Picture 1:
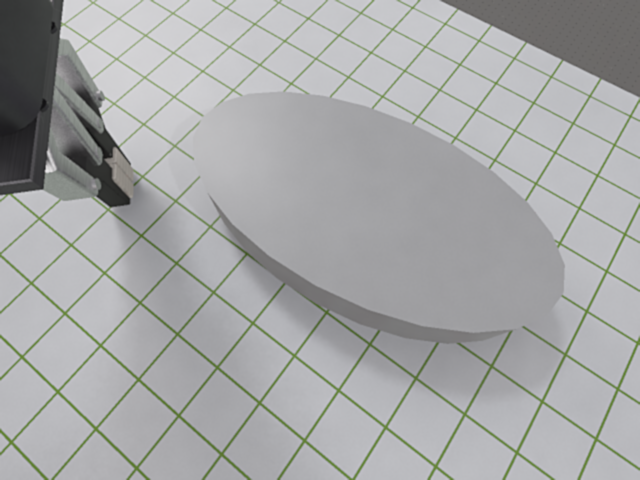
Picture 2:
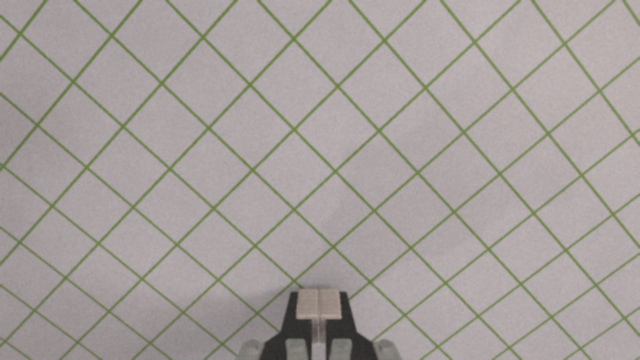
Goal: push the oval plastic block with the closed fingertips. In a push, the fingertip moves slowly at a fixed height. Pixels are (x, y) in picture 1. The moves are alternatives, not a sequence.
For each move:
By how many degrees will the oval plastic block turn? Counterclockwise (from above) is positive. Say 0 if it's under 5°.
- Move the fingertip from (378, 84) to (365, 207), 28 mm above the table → 0
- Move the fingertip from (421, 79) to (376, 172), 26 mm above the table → 0
